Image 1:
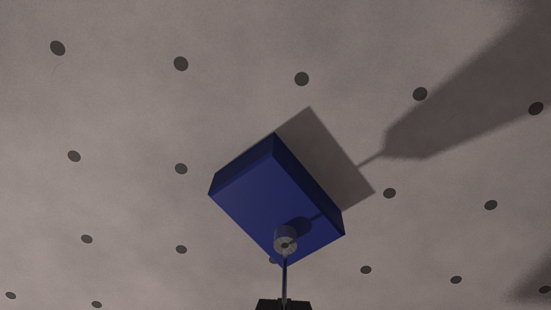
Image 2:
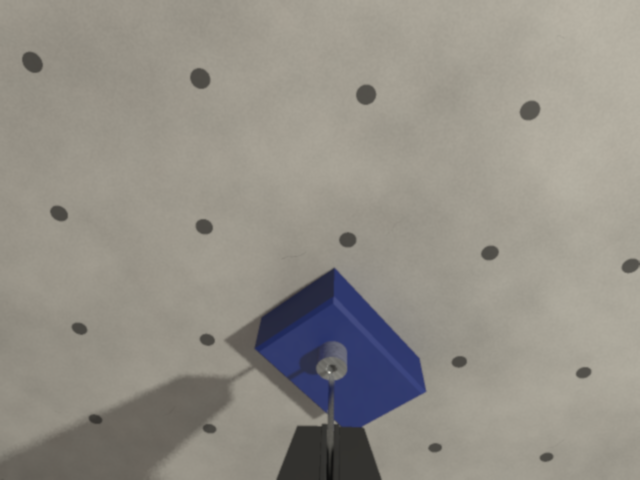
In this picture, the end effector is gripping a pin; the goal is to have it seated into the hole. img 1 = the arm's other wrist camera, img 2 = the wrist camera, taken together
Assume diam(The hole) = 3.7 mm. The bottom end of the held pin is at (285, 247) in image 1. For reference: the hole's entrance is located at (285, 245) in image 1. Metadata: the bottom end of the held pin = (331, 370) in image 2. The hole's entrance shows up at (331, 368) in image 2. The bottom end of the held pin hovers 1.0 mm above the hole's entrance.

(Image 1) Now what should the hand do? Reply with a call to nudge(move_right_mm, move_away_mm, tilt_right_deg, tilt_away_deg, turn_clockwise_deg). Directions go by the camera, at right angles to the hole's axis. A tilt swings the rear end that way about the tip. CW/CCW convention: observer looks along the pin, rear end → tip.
nudge(0.0, 0.0, 0, 0, 0)
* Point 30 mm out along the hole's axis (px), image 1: (284, 297)
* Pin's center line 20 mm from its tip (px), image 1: (284, 280)
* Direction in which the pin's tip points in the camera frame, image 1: [0.03, -0.47, 0.88]
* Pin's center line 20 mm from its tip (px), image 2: (330, 414)
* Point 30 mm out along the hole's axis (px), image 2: (330, 438)
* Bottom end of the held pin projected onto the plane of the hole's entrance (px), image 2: (331, 368)
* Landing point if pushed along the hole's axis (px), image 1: (285, 245)
